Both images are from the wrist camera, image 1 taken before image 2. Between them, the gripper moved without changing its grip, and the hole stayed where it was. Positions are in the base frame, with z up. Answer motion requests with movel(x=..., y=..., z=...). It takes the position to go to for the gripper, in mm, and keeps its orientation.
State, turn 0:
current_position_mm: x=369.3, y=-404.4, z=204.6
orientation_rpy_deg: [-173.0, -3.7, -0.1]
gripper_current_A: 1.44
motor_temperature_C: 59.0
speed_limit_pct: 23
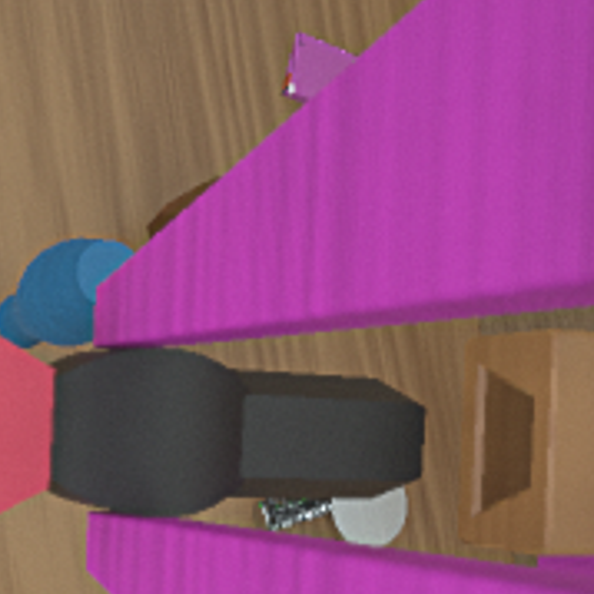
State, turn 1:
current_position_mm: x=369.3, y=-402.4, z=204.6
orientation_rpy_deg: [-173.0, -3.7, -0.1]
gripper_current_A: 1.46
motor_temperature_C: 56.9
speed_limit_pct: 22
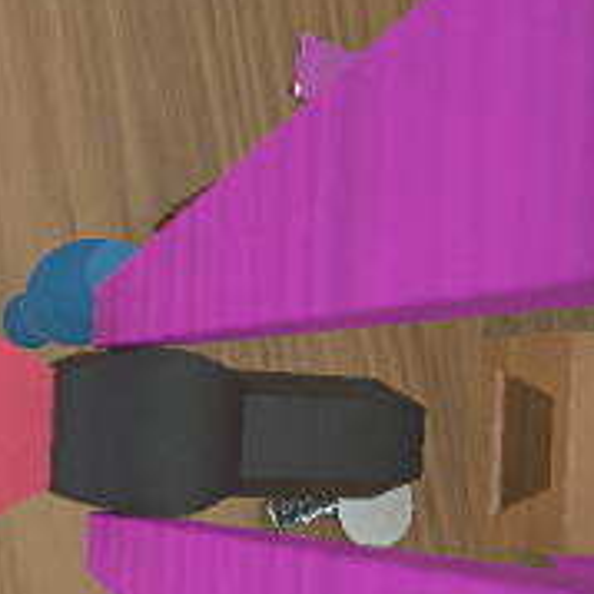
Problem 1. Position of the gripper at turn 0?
x=369.3, y=-404.4, z=204.6
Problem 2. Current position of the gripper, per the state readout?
x=369.3, y=-402.4, z=204.6
